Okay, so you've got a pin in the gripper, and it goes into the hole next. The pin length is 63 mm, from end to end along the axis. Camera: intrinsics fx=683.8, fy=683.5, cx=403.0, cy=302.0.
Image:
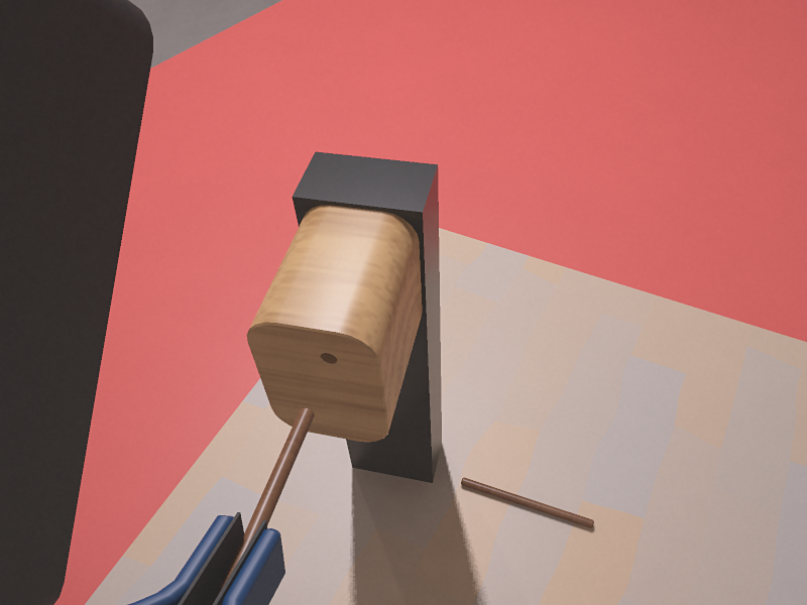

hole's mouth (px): [328, 358]
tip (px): [307, 411]
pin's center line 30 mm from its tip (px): [263, 512]
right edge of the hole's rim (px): [336, 361]
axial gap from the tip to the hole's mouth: 14.8 mm
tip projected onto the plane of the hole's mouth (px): [325, 366]

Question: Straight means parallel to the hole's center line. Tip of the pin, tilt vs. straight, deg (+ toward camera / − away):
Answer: -7°

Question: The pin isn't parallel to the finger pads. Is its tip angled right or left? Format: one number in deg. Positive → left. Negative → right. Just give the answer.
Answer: 5

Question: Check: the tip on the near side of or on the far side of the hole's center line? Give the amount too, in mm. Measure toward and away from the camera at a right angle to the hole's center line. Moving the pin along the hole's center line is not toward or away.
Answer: far side, 4.1 mm

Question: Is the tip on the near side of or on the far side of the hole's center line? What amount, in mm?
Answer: far side, 4.1 mm
